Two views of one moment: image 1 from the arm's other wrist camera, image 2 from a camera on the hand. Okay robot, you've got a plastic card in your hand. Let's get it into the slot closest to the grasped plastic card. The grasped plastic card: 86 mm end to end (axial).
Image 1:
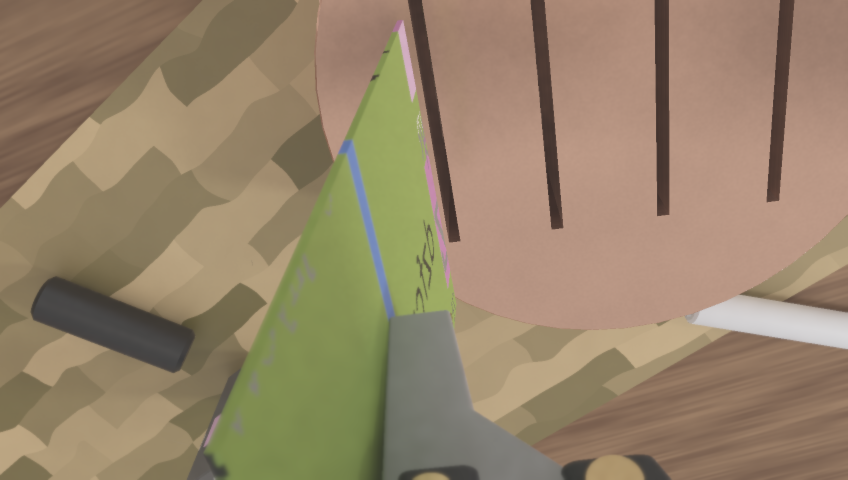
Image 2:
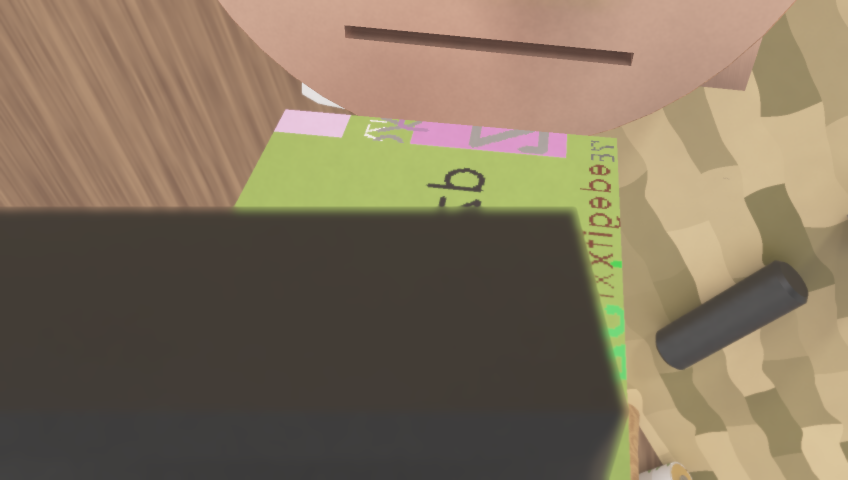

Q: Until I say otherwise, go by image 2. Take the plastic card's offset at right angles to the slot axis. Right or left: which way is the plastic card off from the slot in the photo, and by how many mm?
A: Left, 2.0 mm
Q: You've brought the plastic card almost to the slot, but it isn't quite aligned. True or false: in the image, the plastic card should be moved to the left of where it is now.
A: False
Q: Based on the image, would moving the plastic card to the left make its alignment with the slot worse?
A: Yes
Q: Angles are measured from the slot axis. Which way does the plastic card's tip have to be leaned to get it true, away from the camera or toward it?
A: Away
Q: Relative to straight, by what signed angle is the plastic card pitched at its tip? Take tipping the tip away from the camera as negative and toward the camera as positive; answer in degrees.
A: +3°
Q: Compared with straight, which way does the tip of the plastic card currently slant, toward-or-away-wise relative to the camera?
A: Toward the camera
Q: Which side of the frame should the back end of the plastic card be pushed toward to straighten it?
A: Left
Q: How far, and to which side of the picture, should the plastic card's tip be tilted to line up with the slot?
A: 3° to the right
